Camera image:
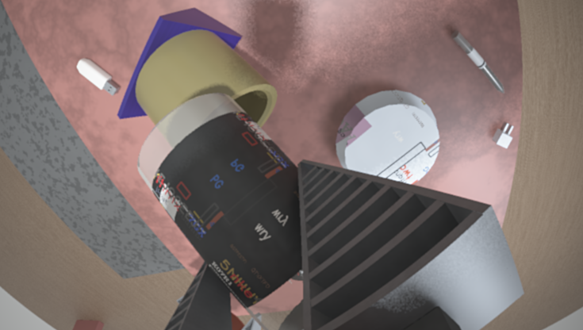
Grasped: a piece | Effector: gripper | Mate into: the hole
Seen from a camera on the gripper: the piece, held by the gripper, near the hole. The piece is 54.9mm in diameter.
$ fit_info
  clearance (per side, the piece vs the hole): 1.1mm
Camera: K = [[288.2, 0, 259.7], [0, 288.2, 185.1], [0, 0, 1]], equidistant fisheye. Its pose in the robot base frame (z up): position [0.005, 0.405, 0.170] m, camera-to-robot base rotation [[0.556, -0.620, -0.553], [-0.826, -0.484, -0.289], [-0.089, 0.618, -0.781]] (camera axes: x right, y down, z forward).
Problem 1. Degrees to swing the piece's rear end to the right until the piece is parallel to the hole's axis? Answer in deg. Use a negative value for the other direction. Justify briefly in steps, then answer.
Leading end at [186, 136]
50 mm back along its center line: [256, 219]
If it were straight, that would be at [255, 220]
The difference has a component of 0.6 px to the right
At about 2.38 px/mm, that's 0.6 / 2.38 = 0.3 mm
Its rear end leans asin(0.3 / 50) = 0° that way
=> 0
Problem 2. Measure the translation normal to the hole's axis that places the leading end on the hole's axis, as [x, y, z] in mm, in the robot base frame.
[-4.0, -22.8, -35.3]
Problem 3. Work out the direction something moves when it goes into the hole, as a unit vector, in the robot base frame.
[0.00, 0.84, -0.54]
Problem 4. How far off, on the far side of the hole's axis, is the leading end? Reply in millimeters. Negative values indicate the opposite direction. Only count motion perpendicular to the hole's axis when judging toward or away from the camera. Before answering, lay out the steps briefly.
Leading end at [186, 136], hole at [232, 129]
Gap along the axis ≈ 2.5 mm
Pushed straight in, it lands at [183, 133]
Its miss has a component of 29.5 px nearer to the camera
Scale that way ≈ 0.8 px/mm
Offset = 29.5 / 0.8 = 36.9 mm
=> -36.9
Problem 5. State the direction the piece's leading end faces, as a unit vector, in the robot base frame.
[-0.01, 0.84, -0.54]
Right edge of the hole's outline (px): [269, 99]
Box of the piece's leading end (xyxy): [139, 94, 229, 174]
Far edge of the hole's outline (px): [241, 143]
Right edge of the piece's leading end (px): [227, 101]
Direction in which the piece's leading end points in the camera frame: [-0.65, -0.74, 0.18]
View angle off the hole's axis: 68°
